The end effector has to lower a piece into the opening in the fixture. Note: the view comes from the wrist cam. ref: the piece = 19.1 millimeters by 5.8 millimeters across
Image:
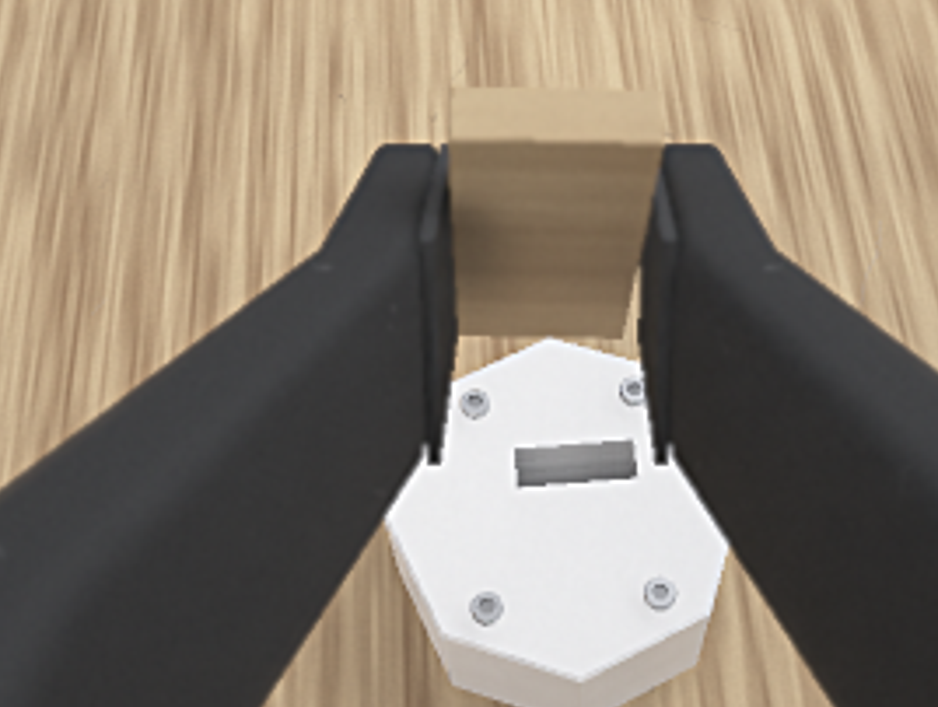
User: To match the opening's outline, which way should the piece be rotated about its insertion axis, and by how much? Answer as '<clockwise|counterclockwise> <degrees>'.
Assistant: counterclockwise 5
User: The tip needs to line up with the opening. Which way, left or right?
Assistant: right
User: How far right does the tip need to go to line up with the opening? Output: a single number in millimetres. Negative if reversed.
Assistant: 4.7
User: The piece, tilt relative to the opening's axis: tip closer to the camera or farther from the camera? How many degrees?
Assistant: 5 deg farther
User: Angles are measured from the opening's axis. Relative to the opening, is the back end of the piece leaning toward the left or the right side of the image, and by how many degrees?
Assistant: Toward the right side, 3 degrees
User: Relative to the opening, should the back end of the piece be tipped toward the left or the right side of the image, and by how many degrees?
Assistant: Toward the left side, 3 degrees
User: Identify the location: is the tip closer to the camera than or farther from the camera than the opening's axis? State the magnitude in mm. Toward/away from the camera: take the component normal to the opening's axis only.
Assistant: 14.2 mm closer
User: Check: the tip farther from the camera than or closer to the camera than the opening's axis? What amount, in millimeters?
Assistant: 14.2 mm closer
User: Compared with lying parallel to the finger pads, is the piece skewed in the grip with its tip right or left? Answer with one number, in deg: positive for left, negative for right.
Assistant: 2
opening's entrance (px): x=575, y=463
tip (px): x=540, y=315
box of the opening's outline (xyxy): [513, 439, 638, 487]
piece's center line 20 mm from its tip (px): x=546, y=236
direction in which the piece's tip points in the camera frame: [-0.04, 0.47, 0.88]
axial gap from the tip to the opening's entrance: 76.0 mm
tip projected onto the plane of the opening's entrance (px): x=547, y=545
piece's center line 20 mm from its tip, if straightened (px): x=537, y=222
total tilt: 6 deg
